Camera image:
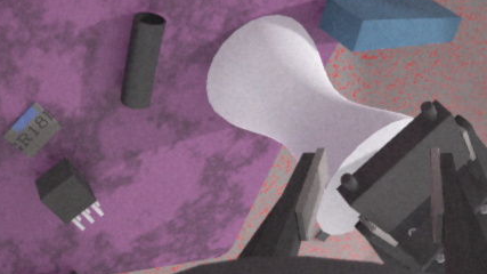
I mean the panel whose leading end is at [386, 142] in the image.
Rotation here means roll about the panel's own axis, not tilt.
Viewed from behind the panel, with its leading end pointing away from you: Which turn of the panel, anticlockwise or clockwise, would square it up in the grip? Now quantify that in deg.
Clockwise, 5.5°
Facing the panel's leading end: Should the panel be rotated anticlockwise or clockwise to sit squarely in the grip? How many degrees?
Anticlockwise, 5.5°
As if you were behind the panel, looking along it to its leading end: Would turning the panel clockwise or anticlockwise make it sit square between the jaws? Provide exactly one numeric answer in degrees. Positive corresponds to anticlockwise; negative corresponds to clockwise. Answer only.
-5.5
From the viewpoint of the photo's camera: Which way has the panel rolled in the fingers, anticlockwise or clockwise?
Clockwise
